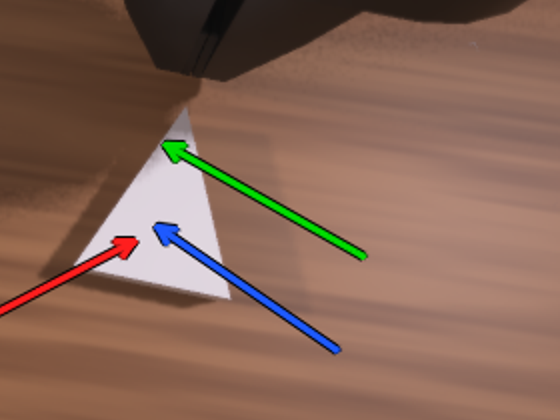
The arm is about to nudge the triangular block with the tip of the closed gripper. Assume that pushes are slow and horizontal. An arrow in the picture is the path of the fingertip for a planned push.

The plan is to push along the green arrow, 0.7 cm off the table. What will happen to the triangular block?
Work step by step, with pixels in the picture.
The push goes from [363, 256] to [166, 144].
In the picture, it goes mostly left.
The center of mass is at [160, 226].
The push's line passes above the center of mass.
Pushing left, above the center of mass, turns it counterclockwise.
Answer: It slides, and turns counterclockwise by about 40° (seen from above).
